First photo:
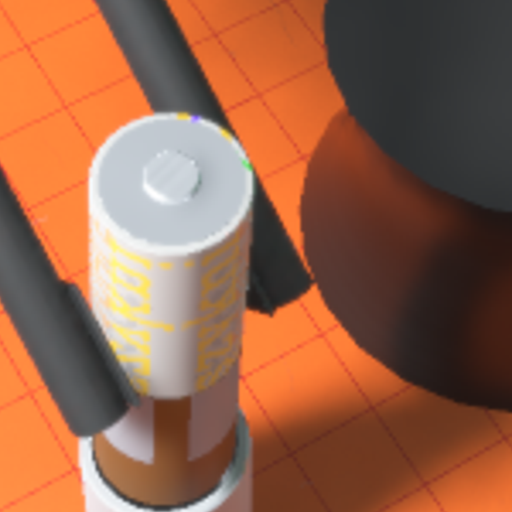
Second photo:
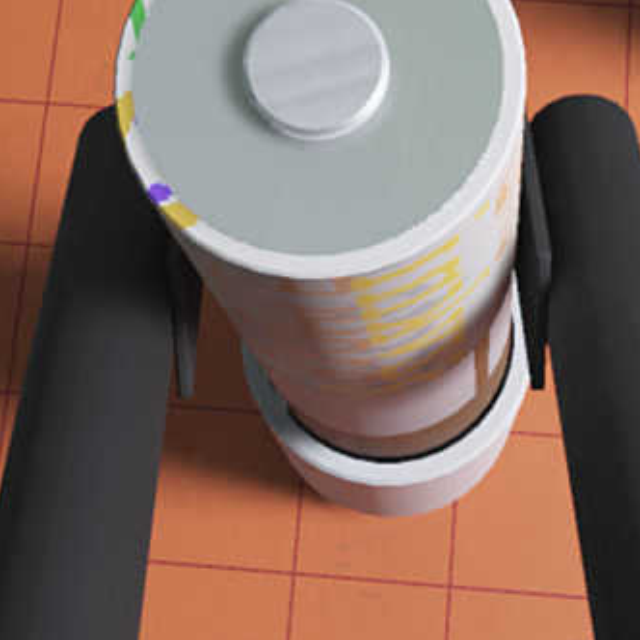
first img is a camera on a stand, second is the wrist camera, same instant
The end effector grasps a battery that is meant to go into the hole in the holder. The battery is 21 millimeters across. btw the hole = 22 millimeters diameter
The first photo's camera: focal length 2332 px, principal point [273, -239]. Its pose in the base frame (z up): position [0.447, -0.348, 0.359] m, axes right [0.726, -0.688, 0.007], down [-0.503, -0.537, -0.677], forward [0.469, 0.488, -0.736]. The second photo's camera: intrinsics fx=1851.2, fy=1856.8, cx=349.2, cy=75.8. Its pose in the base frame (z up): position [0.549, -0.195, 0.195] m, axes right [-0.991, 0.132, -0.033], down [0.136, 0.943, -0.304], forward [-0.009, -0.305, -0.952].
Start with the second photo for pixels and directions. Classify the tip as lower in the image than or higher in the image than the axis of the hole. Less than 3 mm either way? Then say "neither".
neither
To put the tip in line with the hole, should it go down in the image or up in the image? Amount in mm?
0.0 mm
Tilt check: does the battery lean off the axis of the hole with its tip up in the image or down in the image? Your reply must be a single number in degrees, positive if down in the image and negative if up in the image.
1
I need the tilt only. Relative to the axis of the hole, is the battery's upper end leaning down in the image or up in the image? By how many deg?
Up, 1°
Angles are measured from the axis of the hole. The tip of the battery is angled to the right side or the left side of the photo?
It is angled to the right side.
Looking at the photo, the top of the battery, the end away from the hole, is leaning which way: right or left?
left
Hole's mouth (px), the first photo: [164, 441]
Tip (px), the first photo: [164, 439]
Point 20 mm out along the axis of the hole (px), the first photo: [161, 376]
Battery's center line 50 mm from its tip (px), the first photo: [169, 263]
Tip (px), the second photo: [387, 333]
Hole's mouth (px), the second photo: [387, 334]
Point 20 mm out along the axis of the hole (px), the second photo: [384, 289]
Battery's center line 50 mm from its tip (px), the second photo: [345, 178]
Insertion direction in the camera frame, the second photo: [0.03, 0.30, 0.95]
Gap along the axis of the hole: 0.5 mm
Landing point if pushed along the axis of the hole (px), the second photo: [387, 334]
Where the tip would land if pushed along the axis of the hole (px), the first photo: [164, 441]
